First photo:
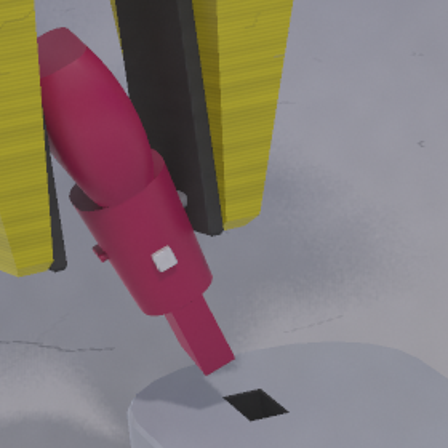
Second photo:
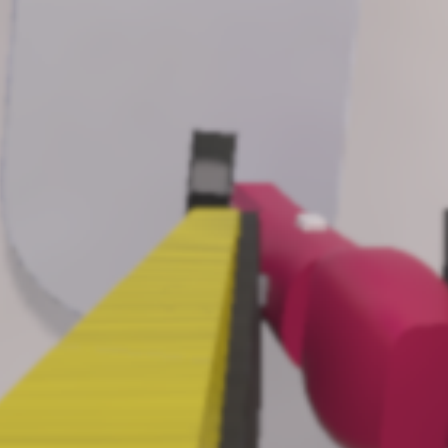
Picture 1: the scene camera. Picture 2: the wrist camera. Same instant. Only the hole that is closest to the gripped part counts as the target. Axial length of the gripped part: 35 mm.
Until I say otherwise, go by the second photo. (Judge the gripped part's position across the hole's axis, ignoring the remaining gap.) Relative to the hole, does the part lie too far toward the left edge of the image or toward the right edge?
It lies too far toward the right edge.
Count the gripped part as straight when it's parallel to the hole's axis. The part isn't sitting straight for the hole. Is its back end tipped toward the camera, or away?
Toward
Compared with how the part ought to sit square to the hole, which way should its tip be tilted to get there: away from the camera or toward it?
Toward it
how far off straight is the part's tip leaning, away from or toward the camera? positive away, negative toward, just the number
+6°
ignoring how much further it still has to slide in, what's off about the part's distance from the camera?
it's too far
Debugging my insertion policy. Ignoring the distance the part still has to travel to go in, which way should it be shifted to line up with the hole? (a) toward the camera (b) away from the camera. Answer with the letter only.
a
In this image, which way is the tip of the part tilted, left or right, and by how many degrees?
Left, 21 degrees
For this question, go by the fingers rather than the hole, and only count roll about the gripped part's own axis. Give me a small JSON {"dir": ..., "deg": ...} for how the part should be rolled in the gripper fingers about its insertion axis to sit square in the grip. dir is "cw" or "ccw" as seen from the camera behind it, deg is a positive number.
{"dir": "ccw", "deg": 8}
